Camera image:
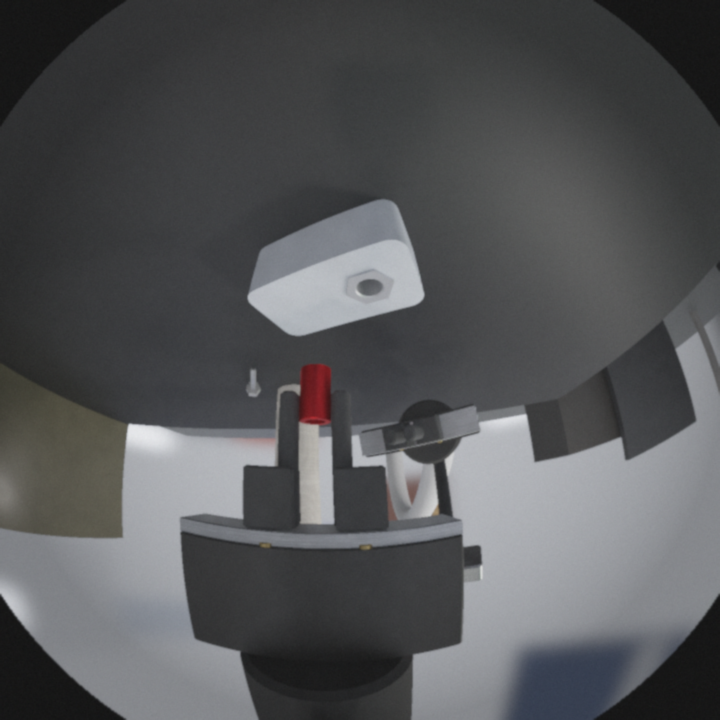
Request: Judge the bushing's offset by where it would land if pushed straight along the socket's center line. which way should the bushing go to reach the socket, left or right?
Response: right
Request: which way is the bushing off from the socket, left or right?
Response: left
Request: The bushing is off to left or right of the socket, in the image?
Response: Left
